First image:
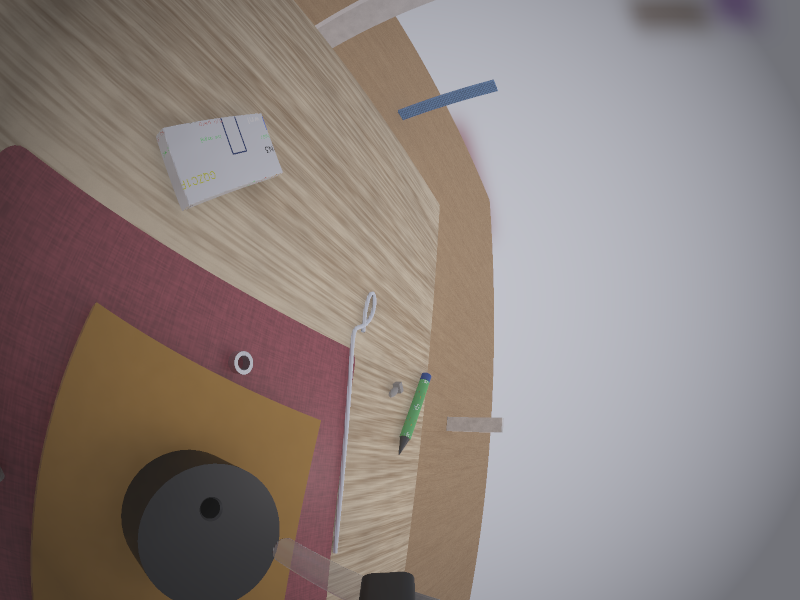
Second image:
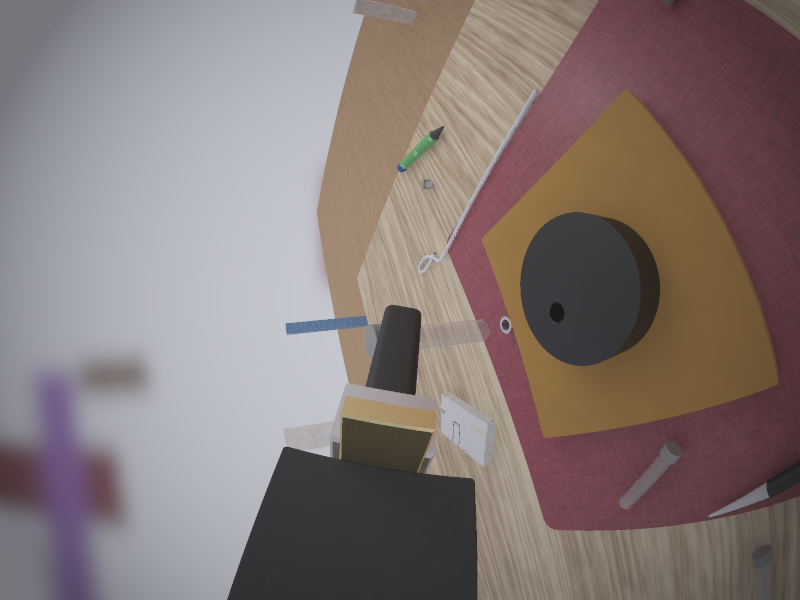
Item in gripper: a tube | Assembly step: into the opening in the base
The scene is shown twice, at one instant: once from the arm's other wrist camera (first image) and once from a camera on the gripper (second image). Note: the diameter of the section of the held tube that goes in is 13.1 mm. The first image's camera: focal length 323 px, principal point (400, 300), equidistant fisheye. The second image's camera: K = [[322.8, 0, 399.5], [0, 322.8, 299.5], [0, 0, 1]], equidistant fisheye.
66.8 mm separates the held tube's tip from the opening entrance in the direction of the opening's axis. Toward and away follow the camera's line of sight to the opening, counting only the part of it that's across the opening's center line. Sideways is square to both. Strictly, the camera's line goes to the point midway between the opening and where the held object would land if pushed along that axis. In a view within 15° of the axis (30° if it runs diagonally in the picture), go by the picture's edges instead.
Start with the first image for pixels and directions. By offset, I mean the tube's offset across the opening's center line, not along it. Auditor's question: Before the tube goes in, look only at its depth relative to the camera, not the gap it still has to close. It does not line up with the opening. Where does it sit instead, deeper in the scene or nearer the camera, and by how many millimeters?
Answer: Nearer the camera, 4 mm
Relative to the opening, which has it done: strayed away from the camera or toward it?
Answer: toward
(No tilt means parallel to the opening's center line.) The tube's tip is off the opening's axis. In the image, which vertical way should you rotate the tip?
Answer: Down
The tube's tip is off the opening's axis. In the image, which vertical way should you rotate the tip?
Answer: Down
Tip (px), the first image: (282, 548)
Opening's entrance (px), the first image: (211, 509)
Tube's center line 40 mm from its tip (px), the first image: (354, 588)
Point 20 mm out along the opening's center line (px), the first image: (229, 521)
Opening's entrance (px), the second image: (555, 312)
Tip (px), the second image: (483, 330)
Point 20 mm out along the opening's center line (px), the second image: (537, 316)
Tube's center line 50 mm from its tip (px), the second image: (410, 337)
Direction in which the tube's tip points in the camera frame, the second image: [0.89, -0.02, 0.46]
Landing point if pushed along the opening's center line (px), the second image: (553, 317)
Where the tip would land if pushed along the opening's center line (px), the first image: (209, 503)
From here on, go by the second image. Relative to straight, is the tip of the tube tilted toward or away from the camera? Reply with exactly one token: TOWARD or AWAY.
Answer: AWAY
